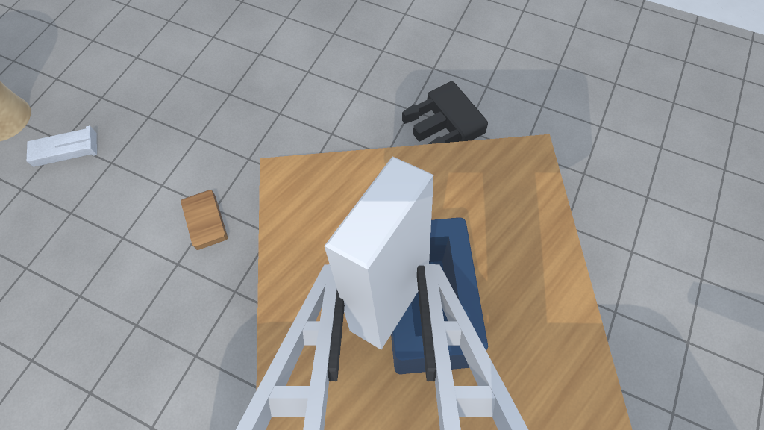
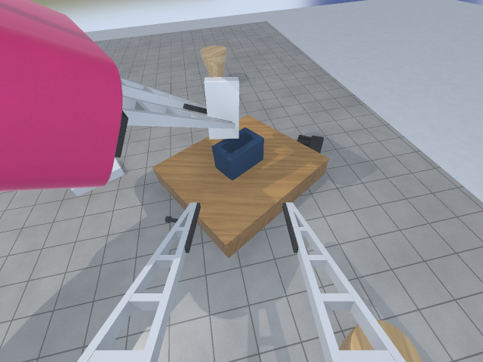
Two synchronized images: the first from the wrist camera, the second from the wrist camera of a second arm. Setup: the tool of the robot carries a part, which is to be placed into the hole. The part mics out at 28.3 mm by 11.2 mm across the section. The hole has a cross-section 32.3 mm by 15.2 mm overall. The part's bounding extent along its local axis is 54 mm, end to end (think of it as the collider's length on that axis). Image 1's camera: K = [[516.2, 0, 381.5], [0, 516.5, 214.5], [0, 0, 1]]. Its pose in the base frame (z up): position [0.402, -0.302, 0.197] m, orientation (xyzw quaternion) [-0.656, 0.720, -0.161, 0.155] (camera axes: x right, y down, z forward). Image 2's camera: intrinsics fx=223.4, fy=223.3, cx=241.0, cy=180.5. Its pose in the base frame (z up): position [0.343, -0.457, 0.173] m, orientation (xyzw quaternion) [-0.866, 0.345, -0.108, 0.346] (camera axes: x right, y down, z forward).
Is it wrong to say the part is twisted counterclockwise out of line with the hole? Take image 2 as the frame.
Yes

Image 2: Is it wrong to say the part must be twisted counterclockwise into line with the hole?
No

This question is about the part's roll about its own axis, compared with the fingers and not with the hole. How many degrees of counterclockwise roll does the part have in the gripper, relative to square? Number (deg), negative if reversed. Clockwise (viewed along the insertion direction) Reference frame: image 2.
-32

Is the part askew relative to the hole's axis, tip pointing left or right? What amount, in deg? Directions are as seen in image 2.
4° left

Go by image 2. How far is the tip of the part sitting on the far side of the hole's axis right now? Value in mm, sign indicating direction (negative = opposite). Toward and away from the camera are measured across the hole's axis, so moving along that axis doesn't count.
8

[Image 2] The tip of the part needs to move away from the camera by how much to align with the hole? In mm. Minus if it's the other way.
-8

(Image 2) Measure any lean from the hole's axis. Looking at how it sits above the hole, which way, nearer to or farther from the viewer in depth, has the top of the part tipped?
Away from the viewer

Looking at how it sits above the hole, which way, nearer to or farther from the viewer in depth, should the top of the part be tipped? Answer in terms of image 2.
Toward the viewer
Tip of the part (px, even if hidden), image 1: (390, 303)
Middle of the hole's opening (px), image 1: (432, 284)
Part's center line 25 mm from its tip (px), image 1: (386, 266)
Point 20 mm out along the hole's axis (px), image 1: (438, 262)
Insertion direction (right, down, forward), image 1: [0.01, 0.44, 0.90]
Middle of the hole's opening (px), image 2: (238, 142)
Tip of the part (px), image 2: (223, 136)
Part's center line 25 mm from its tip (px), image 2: (223, 112)
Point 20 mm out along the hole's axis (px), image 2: (236, 124)
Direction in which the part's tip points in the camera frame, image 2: [-0.02, 0.75, 0.67]
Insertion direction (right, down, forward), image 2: [0.05, 0.67, 0.74]
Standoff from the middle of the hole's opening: 3 mm
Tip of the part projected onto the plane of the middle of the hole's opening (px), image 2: (224, 138)
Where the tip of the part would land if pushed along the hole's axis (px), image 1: (390, 305)

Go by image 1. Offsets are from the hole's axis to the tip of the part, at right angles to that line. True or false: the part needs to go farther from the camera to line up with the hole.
True

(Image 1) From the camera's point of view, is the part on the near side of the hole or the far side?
The near side.

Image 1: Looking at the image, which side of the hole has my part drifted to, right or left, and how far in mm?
Left, 12 mm

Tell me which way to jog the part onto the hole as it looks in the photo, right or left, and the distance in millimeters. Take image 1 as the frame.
Right, 12 millimeters
